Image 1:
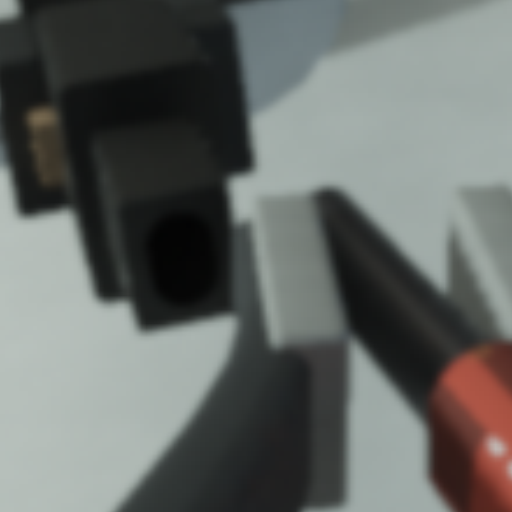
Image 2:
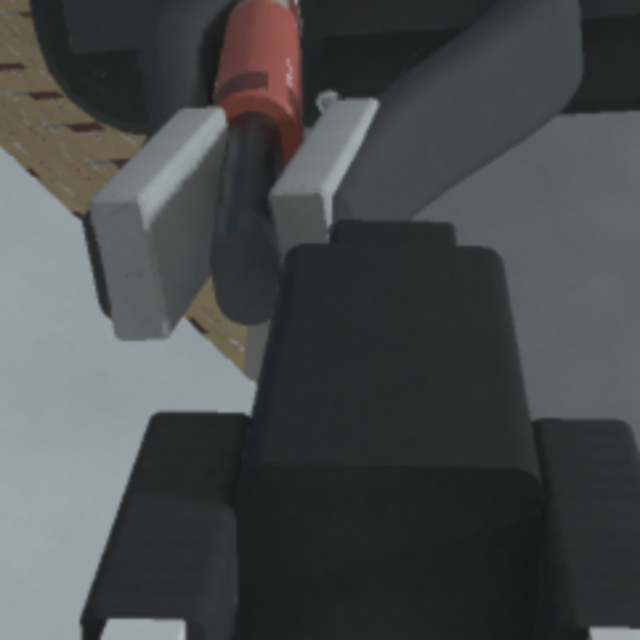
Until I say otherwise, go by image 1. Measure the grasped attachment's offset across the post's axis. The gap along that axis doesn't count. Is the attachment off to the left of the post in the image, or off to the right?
It's off to the left.

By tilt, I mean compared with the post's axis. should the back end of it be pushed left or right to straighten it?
left

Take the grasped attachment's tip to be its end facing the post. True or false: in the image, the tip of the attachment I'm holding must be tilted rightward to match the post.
True

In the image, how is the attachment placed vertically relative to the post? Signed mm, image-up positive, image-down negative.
-2.5 mm

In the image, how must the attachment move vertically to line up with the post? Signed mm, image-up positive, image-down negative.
+2.5 mm

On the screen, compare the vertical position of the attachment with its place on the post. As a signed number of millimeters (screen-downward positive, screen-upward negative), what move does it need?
-2.5 mm
